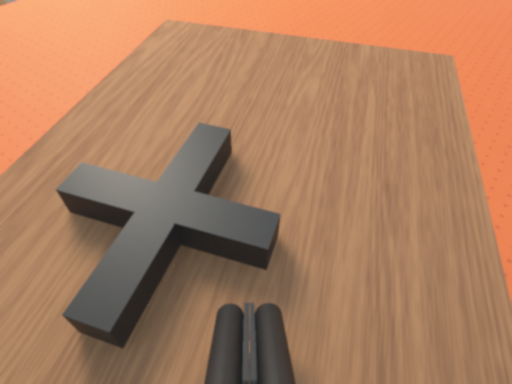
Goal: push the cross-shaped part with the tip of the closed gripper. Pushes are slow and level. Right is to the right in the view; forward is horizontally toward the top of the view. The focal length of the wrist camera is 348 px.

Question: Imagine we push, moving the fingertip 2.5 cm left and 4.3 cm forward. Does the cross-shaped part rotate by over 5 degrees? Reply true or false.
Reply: true

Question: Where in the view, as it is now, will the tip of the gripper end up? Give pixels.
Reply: (193, 221)

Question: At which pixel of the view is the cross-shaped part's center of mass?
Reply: (168, 213)

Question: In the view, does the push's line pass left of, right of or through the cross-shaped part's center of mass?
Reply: Right of it

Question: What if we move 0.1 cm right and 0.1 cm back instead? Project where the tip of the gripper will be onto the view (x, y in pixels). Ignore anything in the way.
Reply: (250, 320)
